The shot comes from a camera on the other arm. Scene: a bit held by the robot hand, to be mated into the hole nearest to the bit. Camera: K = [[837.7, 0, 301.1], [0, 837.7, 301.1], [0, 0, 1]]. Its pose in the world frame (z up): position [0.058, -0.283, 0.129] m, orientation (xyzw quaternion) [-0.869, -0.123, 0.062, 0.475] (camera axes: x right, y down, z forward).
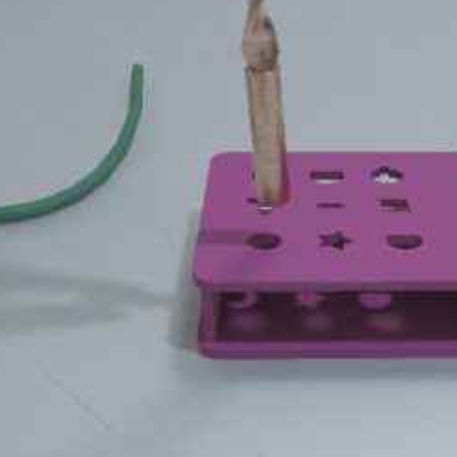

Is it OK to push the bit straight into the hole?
Not yet. Tilt the bit's top 4.0° right and 10.9° away from the camera, pivoting on its lower end. Shift the bit 2.7 mm left and 0.9 mm away from the camera. Then guide it straight in.
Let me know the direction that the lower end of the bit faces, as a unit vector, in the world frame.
[0.01, 0.20, -0.98]
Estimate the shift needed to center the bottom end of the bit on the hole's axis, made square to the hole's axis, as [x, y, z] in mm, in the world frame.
[-2.9, 0.0, 0.0]
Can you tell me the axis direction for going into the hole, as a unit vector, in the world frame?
[0.00, 0.00, -1.00]
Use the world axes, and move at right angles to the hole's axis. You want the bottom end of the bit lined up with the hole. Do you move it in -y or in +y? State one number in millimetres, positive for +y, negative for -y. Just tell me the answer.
0.0
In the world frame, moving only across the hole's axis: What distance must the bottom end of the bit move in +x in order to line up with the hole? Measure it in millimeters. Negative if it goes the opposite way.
-2.9
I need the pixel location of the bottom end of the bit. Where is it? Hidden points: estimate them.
(274, 199)
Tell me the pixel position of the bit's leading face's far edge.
(274, 192)
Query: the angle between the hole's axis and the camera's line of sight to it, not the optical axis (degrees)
61.4°
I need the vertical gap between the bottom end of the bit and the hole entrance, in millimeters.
12.3 mm
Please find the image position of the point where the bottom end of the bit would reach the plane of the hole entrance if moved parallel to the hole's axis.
(274, 242)
